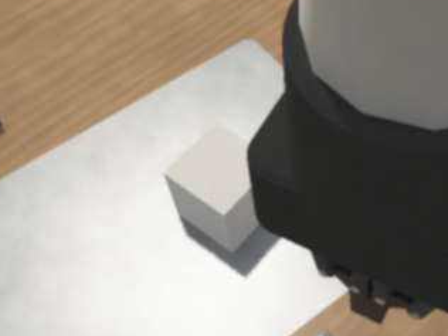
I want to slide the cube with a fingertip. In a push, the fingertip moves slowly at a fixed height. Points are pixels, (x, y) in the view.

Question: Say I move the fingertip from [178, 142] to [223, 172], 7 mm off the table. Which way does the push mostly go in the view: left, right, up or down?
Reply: right

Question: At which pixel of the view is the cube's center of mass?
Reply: [224, 187]

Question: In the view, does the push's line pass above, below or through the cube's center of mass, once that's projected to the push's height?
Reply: Above it

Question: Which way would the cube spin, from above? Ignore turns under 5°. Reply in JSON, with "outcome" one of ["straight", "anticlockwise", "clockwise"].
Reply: {"outcome": "clockwise"}
